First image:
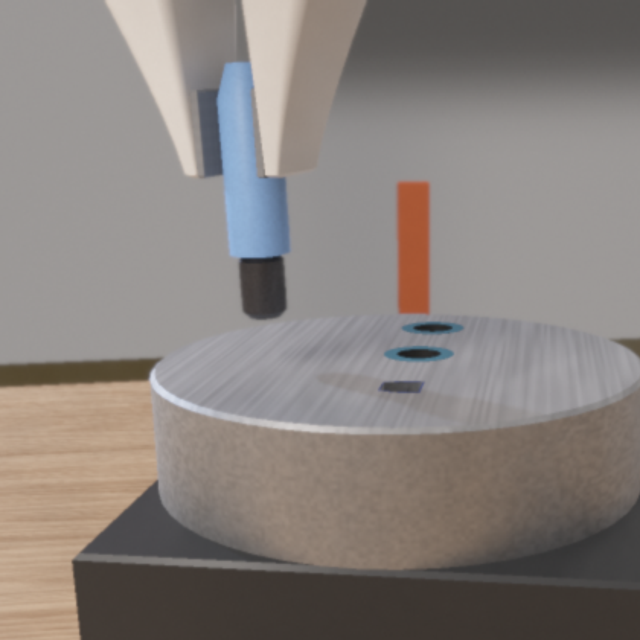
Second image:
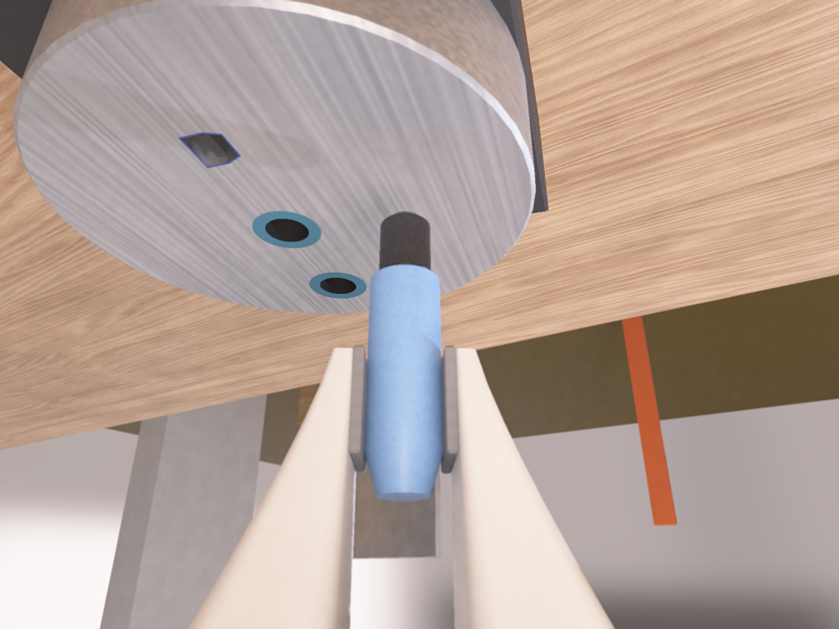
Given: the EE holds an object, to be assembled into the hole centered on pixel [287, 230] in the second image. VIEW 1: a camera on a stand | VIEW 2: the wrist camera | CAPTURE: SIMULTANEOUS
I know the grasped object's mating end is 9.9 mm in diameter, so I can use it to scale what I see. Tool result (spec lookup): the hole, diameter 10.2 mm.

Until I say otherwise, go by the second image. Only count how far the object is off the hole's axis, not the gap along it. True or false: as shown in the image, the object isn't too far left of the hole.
True
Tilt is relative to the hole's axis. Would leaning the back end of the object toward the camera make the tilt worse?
Yes
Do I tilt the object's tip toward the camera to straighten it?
Yes.
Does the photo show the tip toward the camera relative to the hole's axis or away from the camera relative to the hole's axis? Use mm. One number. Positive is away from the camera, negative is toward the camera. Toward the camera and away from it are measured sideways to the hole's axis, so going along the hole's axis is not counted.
-23.2
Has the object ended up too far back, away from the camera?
No
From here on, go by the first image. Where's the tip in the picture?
(265, 316)
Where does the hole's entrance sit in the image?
(418, 353)
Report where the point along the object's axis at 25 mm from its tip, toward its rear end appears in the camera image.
(256, 200)
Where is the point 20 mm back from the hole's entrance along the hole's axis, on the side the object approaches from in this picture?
(418, 265)
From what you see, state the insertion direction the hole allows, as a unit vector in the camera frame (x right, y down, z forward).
[0.02, 0.96, 0.28]
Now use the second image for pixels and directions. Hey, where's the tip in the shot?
(405, 221)
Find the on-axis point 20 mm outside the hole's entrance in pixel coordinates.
(278, 307)
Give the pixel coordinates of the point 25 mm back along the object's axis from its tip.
(404, 336)
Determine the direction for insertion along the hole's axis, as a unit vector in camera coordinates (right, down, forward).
[0.01, -0.91, 0.41]
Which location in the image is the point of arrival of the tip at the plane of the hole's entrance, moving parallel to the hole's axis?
(406, 180)
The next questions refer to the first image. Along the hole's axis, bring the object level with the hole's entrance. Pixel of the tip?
(267, 361)
